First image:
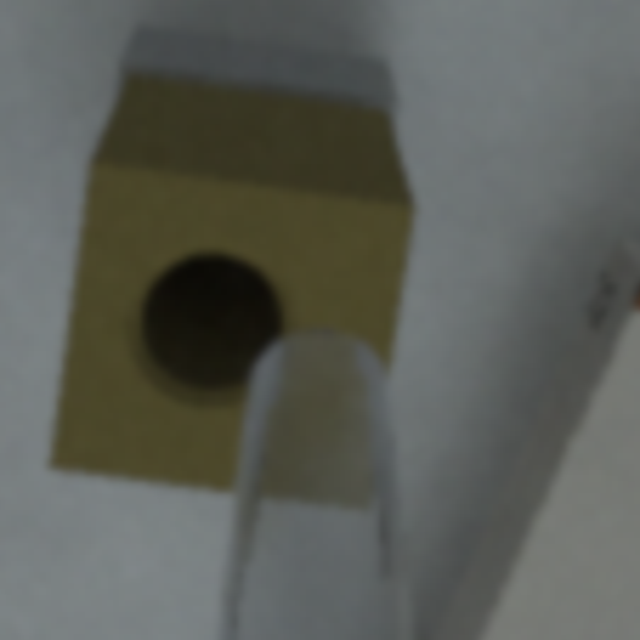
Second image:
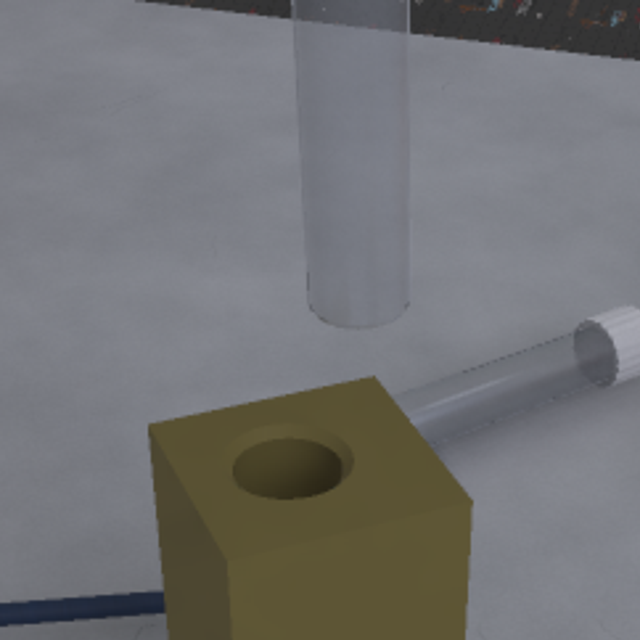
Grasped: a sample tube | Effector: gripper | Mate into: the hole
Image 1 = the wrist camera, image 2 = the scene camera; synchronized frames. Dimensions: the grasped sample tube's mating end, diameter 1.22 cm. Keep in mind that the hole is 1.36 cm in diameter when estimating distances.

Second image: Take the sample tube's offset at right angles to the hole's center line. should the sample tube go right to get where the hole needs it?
no

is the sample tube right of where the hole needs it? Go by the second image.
yes

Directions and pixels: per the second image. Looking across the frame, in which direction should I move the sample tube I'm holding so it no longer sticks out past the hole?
To the left.

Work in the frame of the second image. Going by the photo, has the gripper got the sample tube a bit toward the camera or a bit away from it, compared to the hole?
A bit away from the camera, 5 mm.

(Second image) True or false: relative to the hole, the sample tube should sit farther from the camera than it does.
False

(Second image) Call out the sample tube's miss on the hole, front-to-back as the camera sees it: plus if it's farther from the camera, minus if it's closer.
+5 mm
